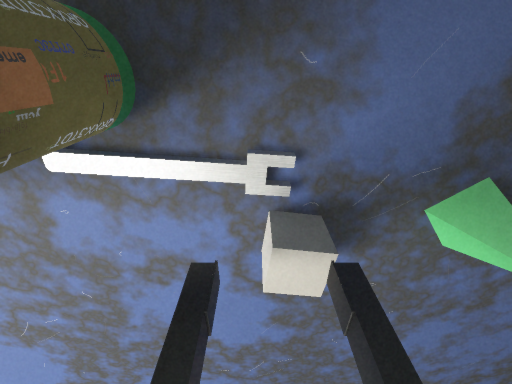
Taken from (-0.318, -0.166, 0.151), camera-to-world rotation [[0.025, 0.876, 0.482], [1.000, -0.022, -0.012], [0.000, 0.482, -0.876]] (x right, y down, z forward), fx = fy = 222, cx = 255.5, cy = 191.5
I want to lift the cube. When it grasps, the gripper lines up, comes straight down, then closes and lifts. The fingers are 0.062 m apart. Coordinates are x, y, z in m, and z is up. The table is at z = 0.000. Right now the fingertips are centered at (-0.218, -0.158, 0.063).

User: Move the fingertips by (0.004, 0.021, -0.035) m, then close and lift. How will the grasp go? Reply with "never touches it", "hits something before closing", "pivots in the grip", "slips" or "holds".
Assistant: holds

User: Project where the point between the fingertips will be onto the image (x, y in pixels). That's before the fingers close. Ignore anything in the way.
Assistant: (300, 236)
